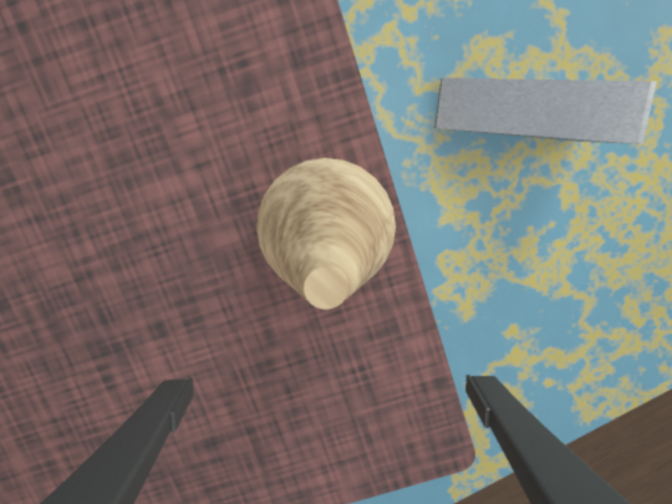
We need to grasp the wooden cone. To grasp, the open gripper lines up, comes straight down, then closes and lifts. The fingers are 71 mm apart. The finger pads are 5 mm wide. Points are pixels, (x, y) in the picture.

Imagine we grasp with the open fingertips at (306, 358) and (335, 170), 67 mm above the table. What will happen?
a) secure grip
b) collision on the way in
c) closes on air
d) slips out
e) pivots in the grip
a
